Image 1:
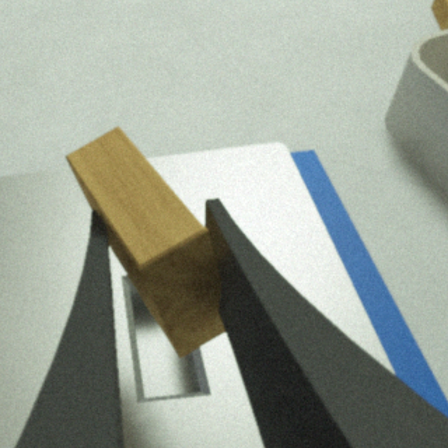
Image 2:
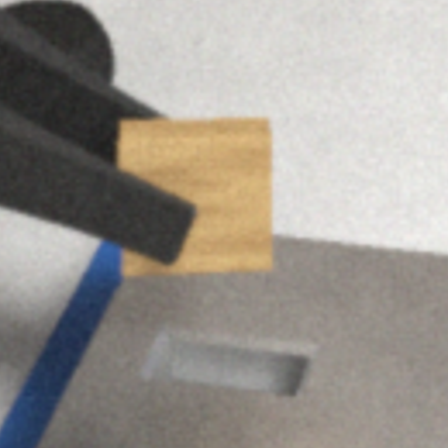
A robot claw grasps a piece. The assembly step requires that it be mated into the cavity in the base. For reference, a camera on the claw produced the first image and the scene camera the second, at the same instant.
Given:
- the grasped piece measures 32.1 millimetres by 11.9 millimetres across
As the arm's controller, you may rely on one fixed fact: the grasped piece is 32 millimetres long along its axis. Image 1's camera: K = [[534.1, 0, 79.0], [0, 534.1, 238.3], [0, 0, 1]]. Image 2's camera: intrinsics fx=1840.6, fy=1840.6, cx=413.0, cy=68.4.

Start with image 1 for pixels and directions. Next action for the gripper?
Swing the piece's upper end 13° right and 3° away from the camera, pivoting on its bottom. Twist it 19° clockwise, as seen from its upper end. Shift the piece 1.0 mm left and 5.6 mm away from the camera. Then guide it straight in.
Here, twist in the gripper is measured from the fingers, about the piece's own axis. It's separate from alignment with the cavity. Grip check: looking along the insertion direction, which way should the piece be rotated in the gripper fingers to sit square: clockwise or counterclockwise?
Clockwise
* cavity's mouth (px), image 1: (162, 329)
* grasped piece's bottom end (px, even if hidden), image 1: (167, 286)
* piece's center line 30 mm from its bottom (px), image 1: (129, 193)
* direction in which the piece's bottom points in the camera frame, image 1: [0.33, 0.60, 0.73]
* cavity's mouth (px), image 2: (230, 360)
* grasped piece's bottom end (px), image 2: (197, 262)
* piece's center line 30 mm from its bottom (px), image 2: (195, 134)
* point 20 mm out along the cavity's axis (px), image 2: (224, 291)
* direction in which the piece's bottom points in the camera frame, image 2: [-0.03, 0.94, 0.34]
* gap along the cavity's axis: 27.3 mm
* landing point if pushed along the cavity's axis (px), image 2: (206, 357)
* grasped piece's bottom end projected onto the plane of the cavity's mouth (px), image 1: (165, 349)
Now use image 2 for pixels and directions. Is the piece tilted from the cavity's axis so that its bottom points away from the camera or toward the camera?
toward
